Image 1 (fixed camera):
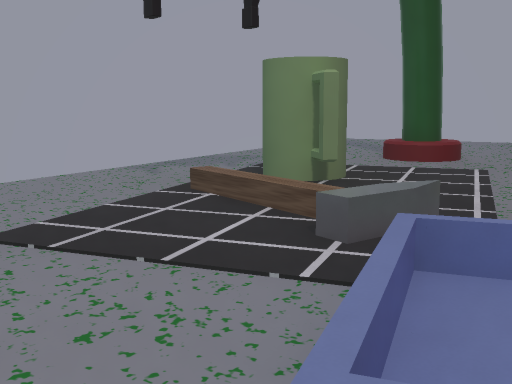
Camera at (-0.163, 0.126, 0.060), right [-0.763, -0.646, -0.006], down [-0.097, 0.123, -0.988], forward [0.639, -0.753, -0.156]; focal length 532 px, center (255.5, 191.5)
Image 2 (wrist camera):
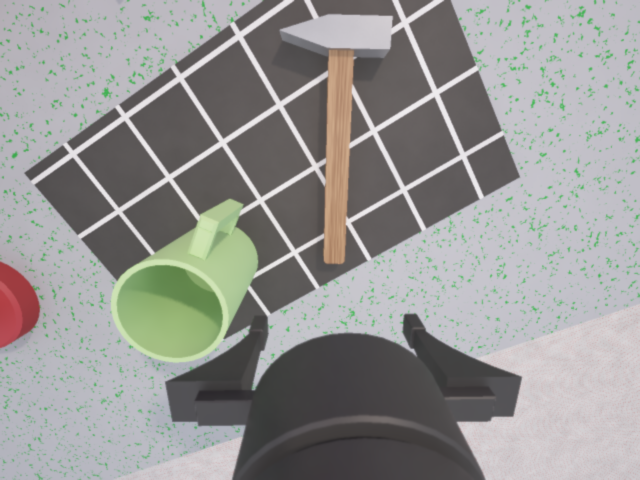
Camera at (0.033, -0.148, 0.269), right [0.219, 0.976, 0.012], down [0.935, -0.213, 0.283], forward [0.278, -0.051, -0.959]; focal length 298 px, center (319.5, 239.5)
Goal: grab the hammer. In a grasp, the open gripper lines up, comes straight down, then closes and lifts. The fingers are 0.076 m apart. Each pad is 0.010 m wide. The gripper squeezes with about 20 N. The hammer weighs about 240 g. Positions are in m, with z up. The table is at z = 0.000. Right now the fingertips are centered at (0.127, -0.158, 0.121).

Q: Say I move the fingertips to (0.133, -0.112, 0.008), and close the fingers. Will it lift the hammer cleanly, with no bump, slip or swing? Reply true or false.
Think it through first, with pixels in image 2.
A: Open fingertips: (337, 252) and (419, 252)
Their height above the table: 0.008 m
Way in: a finger hits the hammer at (337, 249).
Answer: false

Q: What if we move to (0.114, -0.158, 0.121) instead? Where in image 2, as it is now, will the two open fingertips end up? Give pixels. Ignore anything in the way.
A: (262, 305) and (399, 304)

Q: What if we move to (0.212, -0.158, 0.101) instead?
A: (305, 412) and (411, 410)

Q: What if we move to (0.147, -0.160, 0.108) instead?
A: (277, 341) and (398, 340)

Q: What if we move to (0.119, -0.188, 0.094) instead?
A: (227, 300) and (344, 299)

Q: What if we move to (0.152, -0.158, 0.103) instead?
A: (283, 343) and (400, 341)

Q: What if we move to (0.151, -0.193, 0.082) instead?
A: (239, 334) and (345, 332)
